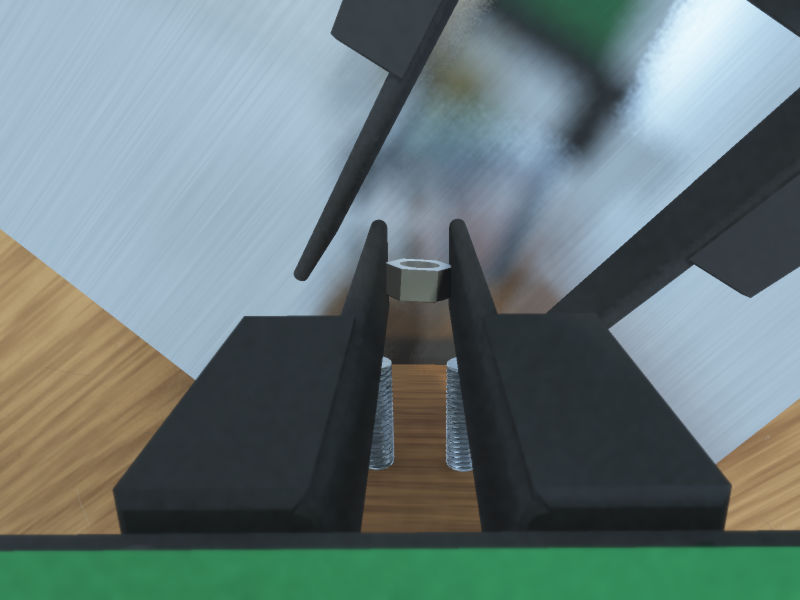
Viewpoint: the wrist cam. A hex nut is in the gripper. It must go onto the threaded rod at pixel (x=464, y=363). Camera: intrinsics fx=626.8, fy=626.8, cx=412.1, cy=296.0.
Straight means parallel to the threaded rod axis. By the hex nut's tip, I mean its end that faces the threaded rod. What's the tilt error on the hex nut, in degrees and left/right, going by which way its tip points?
4° left
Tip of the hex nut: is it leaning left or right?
Left.
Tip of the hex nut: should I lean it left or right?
Right.
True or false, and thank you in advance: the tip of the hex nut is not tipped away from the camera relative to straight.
True
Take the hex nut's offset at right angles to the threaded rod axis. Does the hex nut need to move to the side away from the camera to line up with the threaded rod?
Yes
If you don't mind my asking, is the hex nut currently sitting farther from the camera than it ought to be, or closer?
closer
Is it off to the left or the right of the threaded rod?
left
